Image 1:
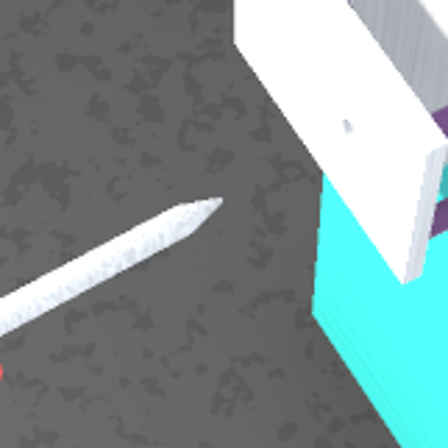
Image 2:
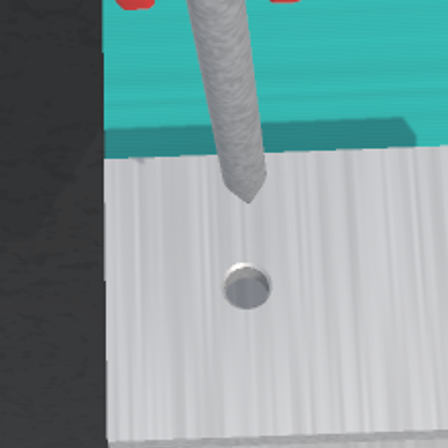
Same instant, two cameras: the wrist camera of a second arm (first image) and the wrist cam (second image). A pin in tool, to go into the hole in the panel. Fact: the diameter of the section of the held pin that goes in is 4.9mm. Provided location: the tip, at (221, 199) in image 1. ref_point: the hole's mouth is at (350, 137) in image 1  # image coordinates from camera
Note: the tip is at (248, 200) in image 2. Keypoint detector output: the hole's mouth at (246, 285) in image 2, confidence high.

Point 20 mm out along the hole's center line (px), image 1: (244, 190)
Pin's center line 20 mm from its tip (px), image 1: (116, 255)
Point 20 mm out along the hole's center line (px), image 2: (248, 212)
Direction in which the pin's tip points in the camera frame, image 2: [0.10, 0.13, 0.99]
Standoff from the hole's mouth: 24.1 mm
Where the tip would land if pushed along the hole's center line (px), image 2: (246, 290)
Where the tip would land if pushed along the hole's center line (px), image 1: (351, 134)
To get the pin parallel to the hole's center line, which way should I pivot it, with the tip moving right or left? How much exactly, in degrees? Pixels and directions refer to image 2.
Left, 4°
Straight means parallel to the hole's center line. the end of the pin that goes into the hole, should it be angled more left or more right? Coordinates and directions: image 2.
left
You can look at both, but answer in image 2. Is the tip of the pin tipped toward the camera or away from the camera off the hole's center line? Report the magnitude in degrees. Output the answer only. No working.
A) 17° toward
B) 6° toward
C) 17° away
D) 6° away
D
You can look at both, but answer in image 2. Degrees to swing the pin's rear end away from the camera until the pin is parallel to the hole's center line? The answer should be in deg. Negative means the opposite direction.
6
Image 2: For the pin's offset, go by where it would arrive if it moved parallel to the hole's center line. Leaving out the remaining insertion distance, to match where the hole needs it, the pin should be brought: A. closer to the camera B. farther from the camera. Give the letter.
B
